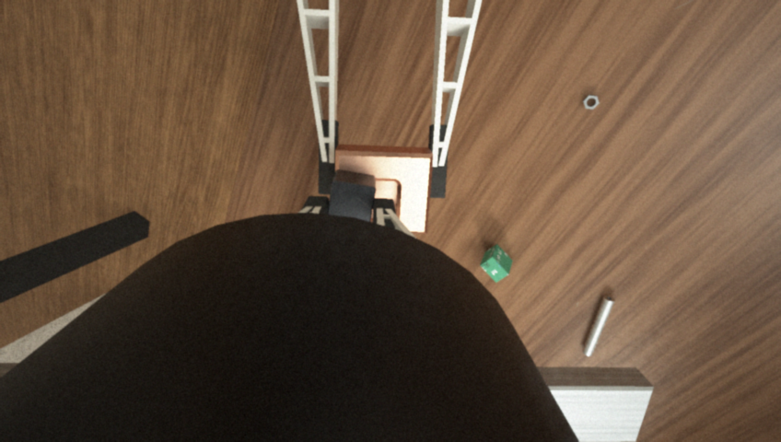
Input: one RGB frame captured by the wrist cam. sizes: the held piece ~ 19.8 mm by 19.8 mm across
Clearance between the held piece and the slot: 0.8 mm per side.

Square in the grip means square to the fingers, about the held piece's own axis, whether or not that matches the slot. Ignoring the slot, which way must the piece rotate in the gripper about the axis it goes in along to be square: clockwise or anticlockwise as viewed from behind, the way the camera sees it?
anticlockwise
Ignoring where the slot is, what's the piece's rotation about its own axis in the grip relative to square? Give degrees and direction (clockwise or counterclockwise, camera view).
7.7° clockwise
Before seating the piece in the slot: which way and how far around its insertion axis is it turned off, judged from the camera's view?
clockwise 7.7°
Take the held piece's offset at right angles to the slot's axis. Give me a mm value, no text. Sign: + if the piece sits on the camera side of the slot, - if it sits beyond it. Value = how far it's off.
5.1
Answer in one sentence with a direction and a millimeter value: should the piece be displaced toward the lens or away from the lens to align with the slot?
It should be displaced 5.1 mm away from the lens.
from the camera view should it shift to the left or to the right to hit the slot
to the right
